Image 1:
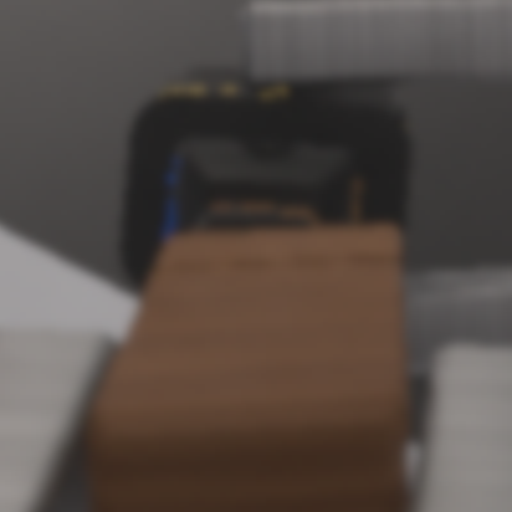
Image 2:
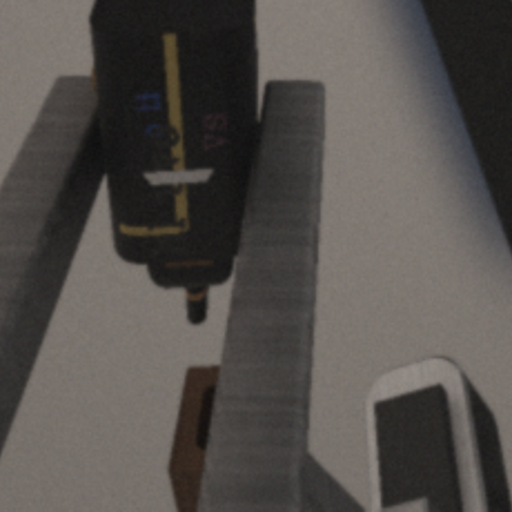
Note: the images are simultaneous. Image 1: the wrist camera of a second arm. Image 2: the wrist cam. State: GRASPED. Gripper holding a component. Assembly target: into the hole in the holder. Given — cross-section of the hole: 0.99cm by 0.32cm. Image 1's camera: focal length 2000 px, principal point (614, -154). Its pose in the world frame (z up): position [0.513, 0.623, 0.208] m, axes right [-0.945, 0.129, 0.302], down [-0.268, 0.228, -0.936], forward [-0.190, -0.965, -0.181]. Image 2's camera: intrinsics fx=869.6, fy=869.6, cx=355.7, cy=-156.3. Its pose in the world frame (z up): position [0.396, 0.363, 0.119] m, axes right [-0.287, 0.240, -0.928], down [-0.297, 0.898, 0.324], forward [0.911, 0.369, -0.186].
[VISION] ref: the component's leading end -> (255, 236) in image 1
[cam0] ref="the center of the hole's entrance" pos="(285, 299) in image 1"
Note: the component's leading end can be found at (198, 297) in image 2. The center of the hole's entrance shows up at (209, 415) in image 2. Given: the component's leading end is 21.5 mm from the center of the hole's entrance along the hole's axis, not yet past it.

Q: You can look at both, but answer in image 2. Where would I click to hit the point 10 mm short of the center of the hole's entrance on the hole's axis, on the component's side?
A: (201, 372)
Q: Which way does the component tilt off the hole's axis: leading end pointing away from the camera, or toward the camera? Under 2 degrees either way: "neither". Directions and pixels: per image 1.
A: toward
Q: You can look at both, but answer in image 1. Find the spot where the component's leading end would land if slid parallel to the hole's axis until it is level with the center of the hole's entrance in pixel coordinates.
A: (237, 305)
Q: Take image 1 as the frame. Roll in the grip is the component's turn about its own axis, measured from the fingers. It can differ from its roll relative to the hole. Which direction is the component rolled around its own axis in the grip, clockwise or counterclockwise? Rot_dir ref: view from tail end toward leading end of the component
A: counterclockwise
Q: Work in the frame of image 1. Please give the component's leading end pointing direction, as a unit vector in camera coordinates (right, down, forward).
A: [0.13, -0.04, -0.99]
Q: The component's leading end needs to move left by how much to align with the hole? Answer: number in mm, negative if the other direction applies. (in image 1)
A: -3.3
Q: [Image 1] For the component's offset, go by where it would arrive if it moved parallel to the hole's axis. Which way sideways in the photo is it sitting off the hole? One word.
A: left
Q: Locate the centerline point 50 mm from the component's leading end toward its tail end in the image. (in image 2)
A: (181, 14)
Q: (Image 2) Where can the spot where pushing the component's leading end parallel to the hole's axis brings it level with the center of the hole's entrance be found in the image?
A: (214, 394)
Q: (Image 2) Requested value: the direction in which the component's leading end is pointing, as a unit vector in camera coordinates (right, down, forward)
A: [-0.02, 0.93, 0.38]
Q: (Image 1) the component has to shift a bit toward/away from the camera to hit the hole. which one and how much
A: toward, 1.1 mm
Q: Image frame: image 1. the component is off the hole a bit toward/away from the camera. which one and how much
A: away, 1.1 mm
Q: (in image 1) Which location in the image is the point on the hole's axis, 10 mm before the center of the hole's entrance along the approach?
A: (291, 265)
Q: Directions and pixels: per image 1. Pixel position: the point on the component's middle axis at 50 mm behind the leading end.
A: (278, 163)
